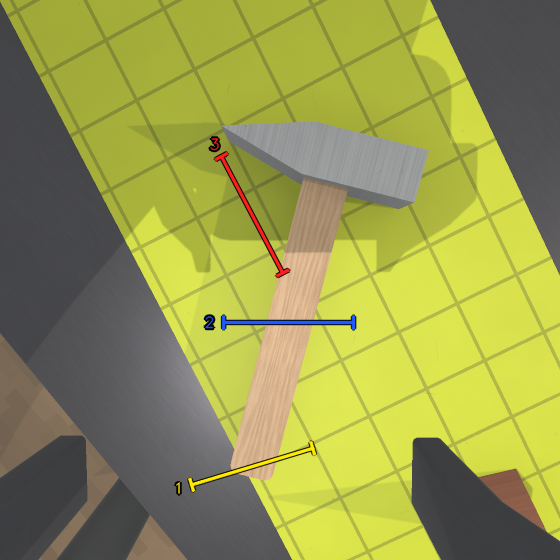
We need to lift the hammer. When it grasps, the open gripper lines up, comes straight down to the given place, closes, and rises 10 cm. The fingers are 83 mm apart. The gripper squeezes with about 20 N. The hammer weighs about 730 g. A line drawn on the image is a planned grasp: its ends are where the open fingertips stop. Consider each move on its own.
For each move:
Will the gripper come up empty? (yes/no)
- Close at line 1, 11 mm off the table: yes
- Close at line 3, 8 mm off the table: yes
